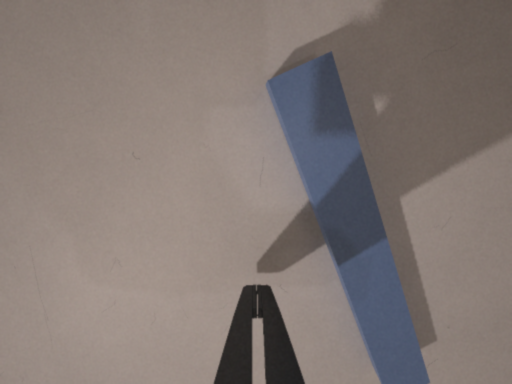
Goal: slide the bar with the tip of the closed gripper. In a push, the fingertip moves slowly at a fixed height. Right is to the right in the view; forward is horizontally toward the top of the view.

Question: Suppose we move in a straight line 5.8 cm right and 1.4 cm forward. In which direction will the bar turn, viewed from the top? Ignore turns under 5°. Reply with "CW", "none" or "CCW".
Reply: CCW
